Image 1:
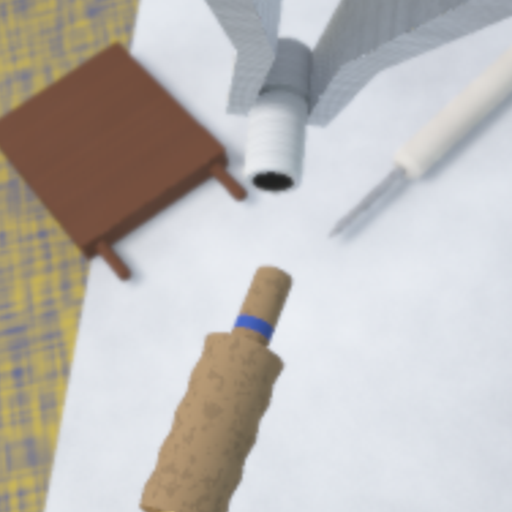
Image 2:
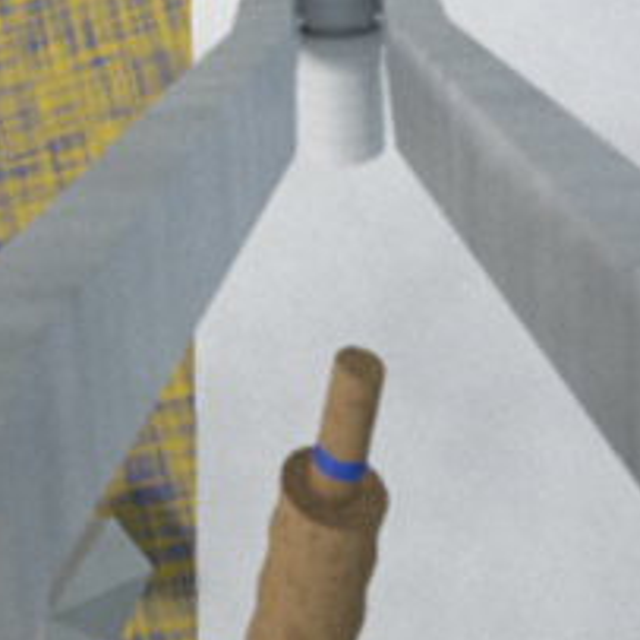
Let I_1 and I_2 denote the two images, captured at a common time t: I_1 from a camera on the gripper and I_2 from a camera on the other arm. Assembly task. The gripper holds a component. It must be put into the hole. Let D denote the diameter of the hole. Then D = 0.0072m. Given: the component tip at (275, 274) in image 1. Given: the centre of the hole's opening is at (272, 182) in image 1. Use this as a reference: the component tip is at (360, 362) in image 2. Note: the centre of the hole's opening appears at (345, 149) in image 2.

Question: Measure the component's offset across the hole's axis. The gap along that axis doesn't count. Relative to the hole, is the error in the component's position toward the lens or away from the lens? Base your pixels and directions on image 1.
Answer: Toward the lens

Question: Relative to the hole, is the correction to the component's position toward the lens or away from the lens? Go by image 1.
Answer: Away from the lens

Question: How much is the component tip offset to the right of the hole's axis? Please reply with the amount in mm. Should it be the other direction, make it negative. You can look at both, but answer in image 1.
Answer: +2

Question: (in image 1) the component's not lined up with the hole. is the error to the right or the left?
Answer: to the right

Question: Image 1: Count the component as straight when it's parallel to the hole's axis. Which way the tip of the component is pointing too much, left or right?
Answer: It points too much to the right.

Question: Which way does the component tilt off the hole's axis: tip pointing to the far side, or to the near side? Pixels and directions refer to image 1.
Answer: Far side

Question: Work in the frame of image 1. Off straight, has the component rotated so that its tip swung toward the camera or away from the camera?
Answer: Away from the camera
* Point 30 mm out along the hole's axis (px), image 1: (257, 342)
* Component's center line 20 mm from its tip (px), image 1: (231, 384)
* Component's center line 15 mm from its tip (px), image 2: (333, 491)
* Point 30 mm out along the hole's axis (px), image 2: (358, 393)
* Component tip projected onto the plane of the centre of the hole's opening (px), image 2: (351, 181)
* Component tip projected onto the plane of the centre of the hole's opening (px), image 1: (285, 160)

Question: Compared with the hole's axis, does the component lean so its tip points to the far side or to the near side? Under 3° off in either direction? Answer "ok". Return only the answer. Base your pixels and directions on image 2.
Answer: ok

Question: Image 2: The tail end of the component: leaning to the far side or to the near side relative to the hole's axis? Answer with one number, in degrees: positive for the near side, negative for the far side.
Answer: +0.7
